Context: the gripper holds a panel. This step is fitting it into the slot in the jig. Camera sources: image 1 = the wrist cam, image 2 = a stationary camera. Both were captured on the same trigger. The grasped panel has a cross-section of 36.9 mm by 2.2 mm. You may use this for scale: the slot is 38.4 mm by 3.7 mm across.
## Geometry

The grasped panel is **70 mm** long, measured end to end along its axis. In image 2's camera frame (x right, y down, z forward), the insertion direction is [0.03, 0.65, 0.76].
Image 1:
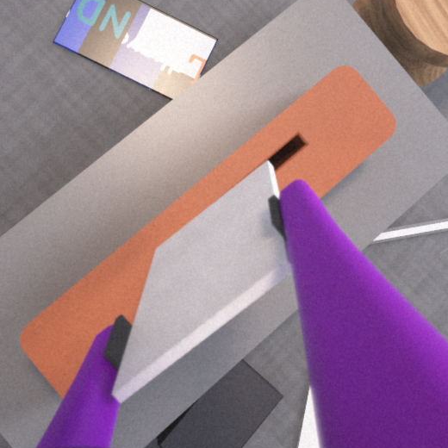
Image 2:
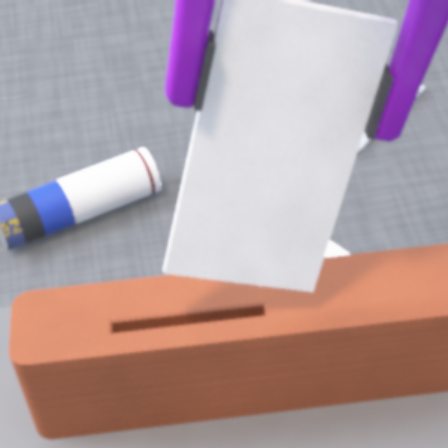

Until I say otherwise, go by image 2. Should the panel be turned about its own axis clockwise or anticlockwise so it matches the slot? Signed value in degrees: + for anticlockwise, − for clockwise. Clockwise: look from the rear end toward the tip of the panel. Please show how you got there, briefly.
Across its tip, its midline runs from (163, 271) to (312, 290)
Matched to the slot, that would run from (163, 271) to (312, 290)
So it's rolled about 0°
Answer: 0

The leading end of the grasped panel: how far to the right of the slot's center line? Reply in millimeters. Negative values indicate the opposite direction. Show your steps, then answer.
Tip at (239, 281), slot at (188, 317)
Gap along the axis ≈ 12.7 mm
Pushed straight in, it lands at (243, 316)
Its miss has a component of 54.6 px to the right
Scale that way ≈ 4.01 px/mm
Offset = 54.6 / 4.01 = 13.6 mm
Answer: 13.6

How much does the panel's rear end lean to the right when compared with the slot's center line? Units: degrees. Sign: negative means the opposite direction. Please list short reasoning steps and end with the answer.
Tip at (239, 281)
50 mm back along its center line: (289, 94)
If it were straight, that would be at (219, 113)
The difference has a component of 74.1 px to the right
At about 4.71 px/mm, that's 74.1 / 4.71 = 15.7 mm
Its rear end leans asin(15.7 / 50) = 18° that way, so its tip points to the left
Answer: 18

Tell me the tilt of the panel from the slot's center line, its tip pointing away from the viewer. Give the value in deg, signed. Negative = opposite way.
-9
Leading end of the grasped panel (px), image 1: (213, 207)
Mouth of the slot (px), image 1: (250, 182)
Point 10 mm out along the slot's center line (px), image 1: (256, 179)
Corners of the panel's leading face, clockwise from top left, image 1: (156, 248), (267, 159), (273, 166), (161, 254)
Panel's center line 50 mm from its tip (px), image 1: (206, 284)
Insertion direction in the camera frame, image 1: [-0.14, 0.13, 0.98]
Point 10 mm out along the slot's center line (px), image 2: (183, 289)
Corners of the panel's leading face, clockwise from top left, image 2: (163, 268), (311, 287), (312, 292), (163, 274)
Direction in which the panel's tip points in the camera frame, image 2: [-0.26, 0.77, 0.59]
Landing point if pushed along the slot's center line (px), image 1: (208, 209)
